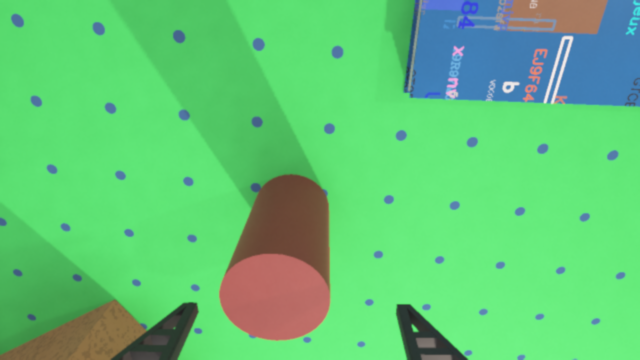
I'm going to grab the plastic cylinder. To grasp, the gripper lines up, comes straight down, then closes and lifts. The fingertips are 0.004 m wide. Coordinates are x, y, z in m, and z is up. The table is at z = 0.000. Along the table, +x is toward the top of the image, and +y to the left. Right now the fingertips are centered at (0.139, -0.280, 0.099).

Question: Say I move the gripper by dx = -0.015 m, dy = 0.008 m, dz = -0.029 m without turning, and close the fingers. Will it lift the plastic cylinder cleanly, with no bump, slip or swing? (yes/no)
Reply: yes

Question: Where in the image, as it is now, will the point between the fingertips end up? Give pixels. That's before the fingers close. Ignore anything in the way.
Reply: (283, 286)

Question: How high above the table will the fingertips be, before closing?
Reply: 0.071 m
